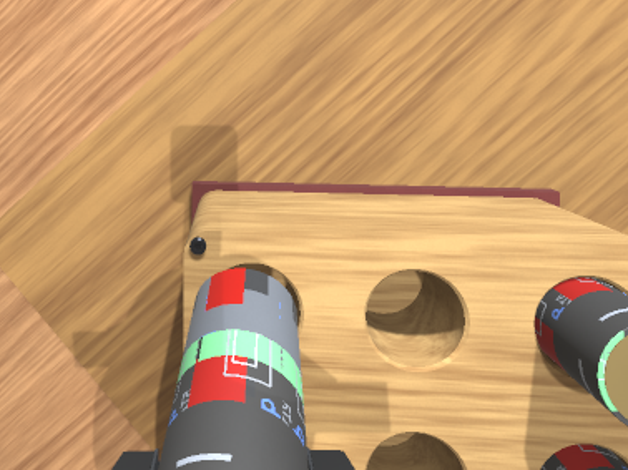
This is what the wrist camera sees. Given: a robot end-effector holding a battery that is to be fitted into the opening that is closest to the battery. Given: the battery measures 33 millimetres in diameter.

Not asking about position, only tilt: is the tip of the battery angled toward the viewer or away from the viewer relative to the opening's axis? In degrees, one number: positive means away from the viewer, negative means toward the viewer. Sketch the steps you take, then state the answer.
If it were straight, the battery would be seen about 28° from end-on
It's seen about 43° from end-on
Its rear end leans 43 - 28 = 15° away from the viewer, so its tip points toward the viewer
Answer: -15

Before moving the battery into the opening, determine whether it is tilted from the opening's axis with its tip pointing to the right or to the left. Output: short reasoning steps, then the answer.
Tip at (244, 311)
30 mm back along its center line: (238, 401)
If it were straight, that would be at (246, 375)
The difference has a component of 9.5 px to the left
At about 3.91 px/mm, that's 9.5 / 3.91 = 2.4 mm
Its rear end leans asin(2.4 / 30) = 5° that way, so its tip points to the right
Answer: right

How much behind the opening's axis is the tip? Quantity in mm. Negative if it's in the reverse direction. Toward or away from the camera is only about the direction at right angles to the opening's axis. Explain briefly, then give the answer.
Tip at (244, 311), opening at (253, 312)
Gap along the axis ≈ 18.7 mm
Pushed straight in, it lands at (244, 283)
Its miss has a component of 29.6 px toward the viewer
Scale that way ≈ 2.74 px/mm
Offset = 29.6 / 2.74 = 10.8 mm
Answer: -10.8

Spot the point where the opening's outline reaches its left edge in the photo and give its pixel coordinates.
(206, 312)

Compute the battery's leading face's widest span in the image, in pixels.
103

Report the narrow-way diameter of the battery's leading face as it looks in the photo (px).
83

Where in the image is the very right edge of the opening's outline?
(300, 312)
